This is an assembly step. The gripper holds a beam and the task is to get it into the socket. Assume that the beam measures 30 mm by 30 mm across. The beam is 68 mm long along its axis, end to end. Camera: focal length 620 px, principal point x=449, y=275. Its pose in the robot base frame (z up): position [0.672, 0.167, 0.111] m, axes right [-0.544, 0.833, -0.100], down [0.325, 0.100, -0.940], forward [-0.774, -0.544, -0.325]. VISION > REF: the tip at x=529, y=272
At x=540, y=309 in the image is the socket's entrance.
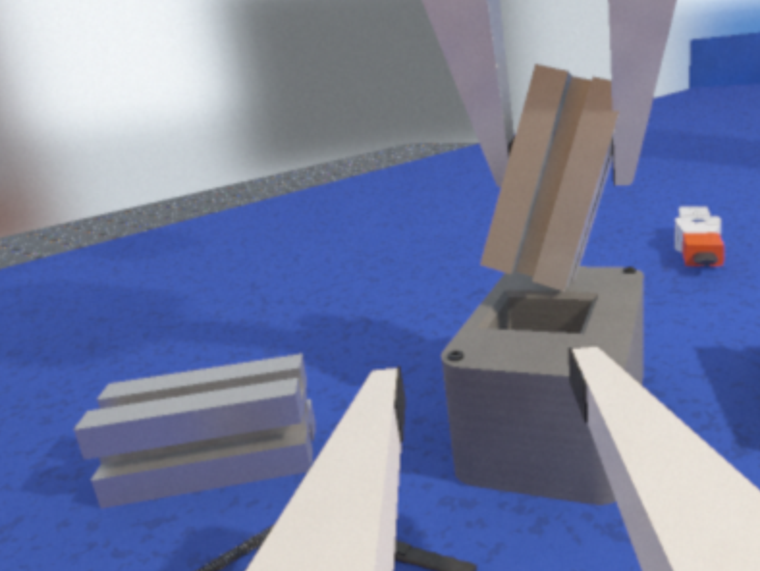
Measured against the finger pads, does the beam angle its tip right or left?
left

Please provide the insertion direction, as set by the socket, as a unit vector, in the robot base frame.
[0.00, 0.00, -1.00]

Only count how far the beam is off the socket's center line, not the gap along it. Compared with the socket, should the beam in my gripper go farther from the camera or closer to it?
It should go closer to the camera.

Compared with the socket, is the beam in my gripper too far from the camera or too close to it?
It's too far from the camera.

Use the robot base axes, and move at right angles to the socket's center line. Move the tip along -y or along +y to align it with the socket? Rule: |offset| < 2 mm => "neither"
+y

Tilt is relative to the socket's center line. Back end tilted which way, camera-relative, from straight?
Away from the camera.

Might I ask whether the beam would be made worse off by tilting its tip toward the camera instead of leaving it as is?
Yes

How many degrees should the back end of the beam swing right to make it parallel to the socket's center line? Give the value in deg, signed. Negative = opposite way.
-19

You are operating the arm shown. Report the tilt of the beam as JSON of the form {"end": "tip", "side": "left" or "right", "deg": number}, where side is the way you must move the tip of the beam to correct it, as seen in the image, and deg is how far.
{"end": "tip", "side": "right", "deg": 19}

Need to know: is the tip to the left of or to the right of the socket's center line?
left

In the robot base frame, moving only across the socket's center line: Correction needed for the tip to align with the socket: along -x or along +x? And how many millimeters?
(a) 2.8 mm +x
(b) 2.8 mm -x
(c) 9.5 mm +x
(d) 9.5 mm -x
c
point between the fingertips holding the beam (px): x=564, y=182
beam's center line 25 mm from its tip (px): x=549, y=205
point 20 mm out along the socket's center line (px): x=537, y=254
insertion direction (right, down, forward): [0.10, 0.94, 0.33]
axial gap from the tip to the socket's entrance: 9.7 mm
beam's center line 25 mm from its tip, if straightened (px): x=525, y=204
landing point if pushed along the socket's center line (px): x=531, y=297
